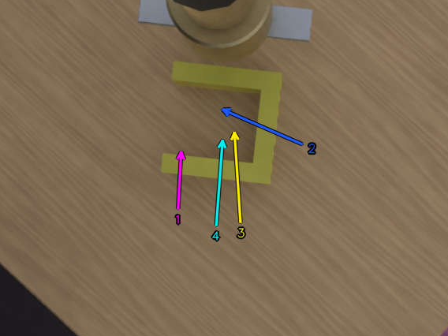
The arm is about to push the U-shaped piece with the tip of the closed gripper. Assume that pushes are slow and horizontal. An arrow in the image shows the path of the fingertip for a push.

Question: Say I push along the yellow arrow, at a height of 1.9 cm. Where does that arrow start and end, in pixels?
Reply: From [240, 222] to [234, 132]

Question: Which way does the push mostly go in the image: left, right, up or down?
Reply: up

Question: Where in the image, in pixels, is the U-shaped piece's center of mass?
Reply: [234, 125]

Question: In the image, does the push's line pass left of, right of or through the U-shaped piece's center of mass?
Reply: Through it

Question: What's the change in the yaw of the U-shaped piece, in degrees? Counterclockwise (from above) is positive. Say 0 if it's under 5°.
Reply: 0
